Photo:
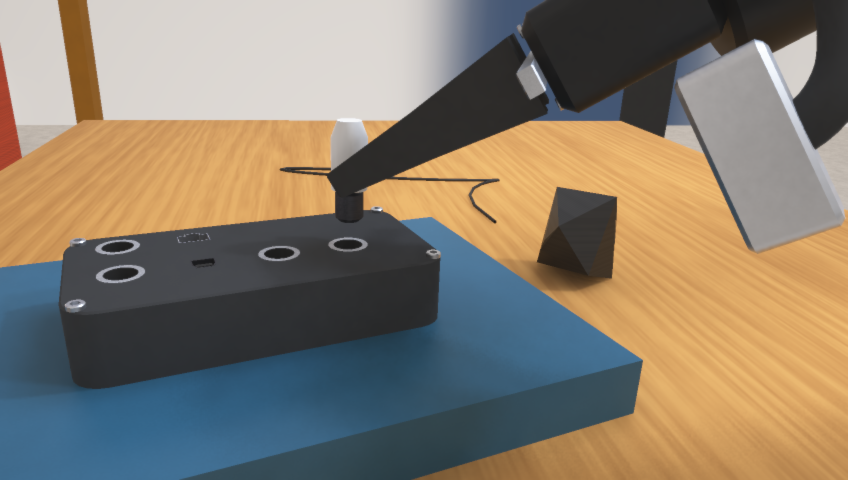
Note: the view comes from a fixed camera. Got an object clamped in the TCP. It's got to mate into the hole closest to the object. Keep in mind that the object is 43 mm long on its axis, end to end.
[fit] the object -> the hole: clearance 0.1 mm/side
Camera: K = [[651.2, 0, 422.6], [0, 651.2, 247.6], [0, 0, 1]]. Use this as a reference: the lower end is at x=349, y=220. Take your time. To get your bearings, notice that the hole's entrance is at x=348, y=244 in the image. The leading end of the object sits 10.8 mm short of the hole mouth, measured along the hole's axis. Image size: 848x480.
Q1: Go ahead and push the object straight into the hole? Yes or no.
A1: No. Shift the object 0.6 mm to the left and 1.0 mm nearer to the camera. Then slide it straight in.
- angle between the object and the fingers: 56.7°
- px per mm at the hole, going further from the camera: 0.8
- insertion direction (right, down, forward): [-0.04, 0.93, 0.36]
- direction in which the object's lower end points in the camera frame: [-0.04, 0.94, 0.34]
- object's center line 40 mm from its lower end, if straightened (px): x=348, y=127
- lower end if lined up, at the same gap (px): x=347, y=220
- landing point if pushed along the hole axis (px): x=349, y=243
